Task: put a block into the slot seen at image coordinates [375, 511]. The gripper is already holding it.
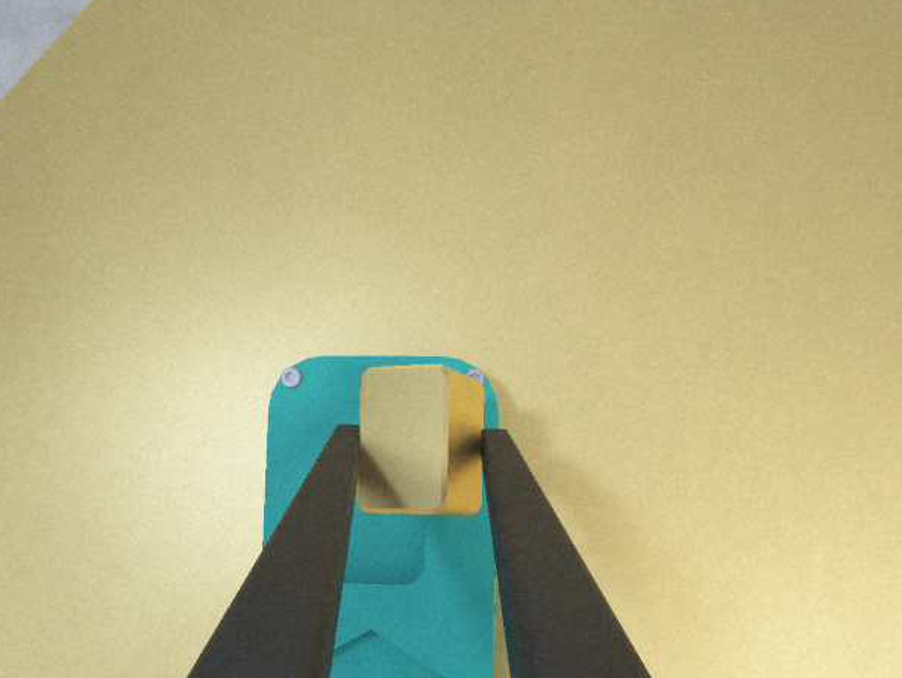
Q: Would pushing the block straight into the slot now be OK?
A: Not yet. Swing the block's tail end 17.3° right, pivoting on its leading end. Shift the block 17.3 mm left and 12.7 mm down in the image. Then guide it straight in.
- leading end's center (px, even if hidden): (442, 448)
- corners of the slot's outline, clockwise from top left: (327, 438), (428, 440), (424, 585), (321, 582)
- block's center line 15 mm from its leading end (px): (412, 441)
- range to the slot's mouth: 20.9 cm
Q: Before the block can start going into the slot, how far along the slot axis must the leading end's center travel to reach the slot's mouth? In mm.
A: Unclear when looking along the axis: roughly 15 to 37 mm. A side view would help.
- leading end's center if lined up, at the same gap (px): (359, 509)
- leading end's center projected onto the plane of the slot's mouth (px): (449, 455)
